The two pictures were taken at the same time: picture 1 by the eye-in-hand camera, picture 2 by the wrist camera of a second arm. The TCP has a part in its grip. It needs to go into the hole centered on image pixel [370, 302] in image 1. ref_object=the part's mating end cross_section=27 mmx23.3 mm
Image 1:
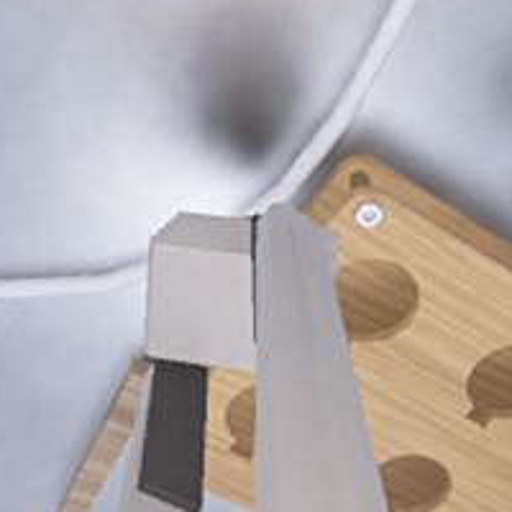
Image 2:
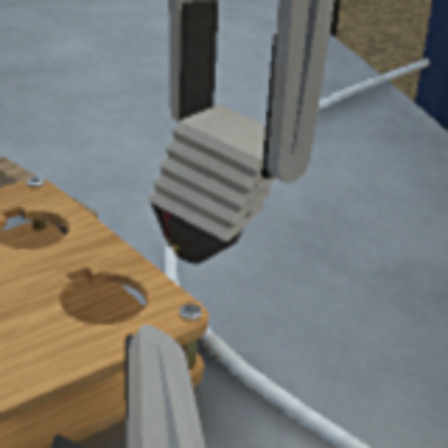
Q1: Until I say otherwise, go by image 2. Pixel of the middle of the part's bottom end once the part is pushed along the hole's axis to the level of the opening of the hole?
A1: (187, 262)

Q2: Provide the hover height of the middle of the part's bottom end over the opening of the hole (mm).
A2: 2.6

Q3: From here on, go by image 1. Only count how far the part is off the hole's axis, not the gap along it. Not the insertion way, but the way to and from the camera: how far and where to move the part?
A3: 19.1 mm farther from the camera

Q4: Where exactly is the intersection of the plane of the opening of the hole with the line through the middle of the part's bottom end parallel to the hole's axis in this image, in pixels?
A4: (264, 248)

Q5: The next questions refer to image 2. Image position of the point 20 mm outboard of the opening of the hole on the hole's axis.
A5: (102, 234)

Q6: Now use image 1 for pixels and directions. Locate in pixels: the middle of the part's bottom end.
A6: (264, 253)

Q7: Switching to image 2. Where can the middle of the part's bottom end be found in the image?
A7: (188, 254)

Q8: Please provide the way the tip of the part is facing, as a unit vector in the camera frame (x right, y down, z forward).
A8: [-0.28, 0.75, 0.60]

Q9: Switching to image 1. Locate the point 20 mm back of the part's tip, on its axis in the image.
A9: (250, 279)

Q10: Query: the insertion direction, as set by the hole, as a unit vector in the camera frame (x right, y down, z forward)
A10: [0.02, -0.50, 0.87]

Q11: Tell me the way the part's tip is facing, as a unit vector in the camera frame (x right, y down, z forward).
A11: [0.19, -0.27, 0.95]

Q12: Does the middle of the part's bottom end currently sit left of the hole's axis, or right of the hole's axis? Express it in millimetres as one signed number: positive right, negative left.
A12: -23.0

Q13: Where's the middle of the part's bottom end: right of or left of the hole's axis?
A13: left

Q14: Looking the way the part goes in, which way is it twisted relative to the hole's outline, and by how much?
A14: Counterclockwise, 29°

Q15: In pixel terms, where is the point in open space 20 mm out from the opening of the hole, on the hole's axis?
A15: (381, 351)

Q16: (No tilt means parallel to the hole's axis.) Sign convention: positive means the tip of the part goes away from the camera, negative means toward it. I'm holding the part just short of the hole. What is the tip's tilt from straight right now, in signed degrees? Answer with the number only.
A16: 16

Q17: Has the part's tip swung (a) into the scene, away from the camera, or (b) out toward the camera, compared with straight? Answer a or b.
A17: a

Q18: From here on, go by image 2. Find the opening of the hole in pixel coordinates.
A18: (103, 296)

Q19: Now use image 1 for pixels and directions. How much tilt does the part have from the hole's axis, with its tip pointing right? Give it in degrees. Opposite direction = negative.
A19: +7

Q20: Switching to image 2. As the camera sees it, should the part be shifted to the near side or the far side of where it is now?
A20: the near side

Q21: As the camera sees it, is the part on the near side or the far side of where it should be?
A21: the far side

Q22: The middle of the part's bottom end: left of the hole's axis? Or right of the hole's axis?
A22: right

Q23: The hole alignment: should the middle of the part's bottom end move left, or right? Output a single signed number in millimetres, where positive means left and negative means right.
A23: +23.7
